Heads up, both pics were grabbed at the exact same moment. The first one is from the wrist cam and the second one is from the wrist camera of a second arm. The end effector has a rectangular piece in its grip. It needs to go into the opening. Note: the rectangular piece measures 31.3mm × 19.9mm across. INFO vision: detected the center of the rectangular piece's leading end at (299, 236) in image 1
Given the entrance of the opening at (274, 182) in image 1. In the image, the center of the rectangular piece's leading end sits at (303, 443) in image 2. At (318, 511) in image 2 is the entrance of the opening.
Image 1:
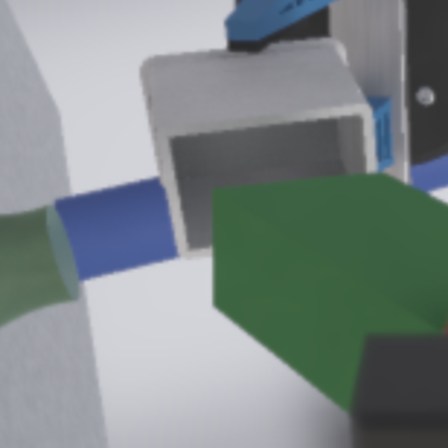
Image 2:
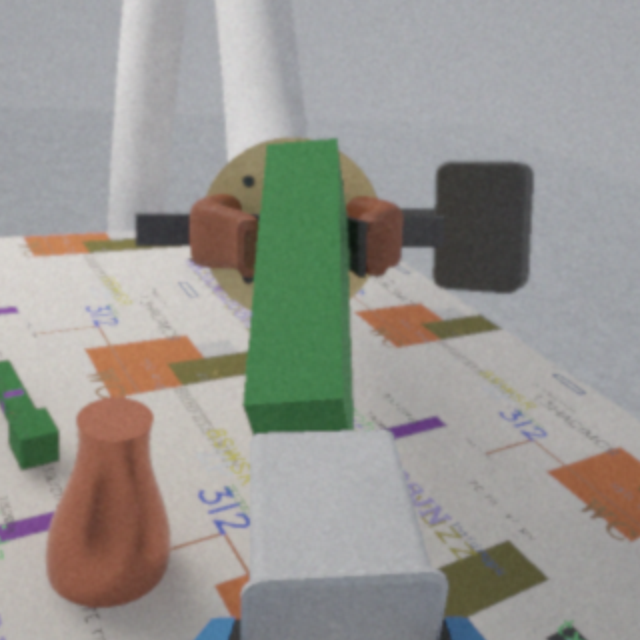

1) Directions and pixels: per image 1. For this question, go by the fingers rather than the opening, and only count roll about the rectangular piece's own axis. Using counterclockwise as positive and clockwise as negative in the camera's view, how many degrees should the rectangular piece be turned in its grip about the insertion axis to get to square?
+11°
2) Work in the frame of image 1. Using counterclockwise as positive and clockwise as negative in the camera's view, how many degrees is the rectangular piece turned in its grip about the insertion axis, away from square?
-11°
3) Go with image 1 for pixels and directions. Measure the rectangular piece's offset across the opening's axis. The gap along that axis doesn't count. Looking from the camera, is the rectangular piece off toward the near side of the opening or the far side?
Far side
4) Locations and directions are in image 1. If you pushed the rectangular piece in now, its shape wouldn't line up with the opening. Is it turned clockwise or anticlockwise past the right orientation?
It's turned clockwise past it.
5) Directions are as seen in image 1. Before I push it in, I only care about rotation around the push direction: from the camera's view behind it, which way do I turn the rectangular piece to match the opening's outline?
Counterclockwise
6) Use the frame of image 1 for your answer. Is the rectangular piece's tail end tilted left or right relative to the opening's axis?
Right
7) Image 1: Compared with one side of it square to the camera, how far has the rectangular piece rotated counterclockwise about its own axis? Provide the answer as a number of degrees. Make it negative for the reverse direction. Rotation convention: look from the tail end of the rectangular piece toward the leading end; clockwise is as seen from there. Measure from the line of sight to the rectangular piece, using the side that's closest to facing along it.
35
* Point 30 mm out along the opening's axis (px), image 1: (301, 260)
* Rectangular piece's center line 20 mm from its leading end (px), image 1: (363, 275)
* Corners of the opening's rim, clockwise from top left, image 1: (167, 137), (362, 113), (371, 223), (188, 251)
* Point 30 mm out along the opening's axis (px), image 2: (306, 416)
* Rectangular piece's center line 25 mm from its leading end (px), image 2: (305, 350)
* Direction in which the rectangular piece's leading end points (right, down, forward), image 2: [0.01, 0.72, -0.69]
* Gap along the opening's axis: 18.7 mm
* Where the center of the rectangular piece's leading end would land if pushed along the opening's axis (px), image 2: (310, 506)
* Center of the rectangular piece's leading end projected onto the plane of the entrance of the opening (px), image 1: (283, 190)
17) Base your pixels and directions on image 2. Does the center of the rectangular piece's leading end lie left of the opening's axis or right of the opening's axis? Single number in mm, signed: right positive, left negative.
-1.5
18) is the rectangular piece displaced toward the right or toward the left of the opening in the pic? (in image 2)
toward the left
